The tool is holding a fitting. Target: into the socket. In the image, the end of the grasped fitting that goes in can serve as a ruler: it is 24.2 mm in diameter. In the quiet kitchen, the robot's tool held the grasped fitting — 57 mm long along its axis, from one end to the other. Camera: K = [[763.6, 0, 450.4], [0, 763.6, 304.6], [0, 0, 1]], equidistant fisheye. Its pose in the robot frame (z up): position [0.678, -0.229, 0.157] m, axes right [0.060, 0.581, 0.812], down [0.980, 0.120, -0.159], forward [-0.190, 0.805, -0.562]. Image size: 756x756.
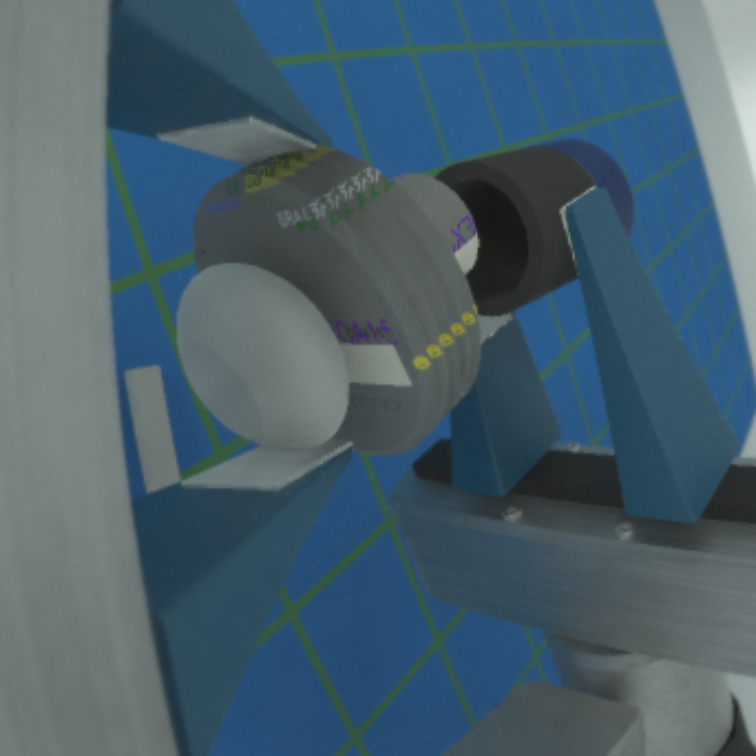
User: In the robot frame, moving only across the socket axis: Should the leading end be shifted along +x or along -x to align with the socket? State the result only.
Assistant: +x
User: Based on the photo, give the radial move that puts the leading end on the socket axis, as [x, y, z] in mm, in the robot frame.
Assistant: [5.5, 2.3, -0.4]
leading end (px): (429, 226)
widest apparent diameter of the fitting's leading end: 114 px
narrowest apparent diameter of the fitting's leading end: 77 px
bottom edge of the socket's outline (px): (496, 299)
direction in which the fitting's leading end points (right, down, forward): [0.56, -0.52, 0.64]
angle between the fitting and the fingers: 40.2 degrees
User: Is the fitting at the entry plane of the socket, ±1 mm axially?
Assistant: no
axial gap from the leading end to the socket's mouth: 13.0 mm
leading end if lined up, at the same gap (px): (436, 254)
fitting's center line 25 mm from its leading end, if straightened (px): (337, 256)
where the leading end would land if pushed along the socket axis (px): (469, 213)
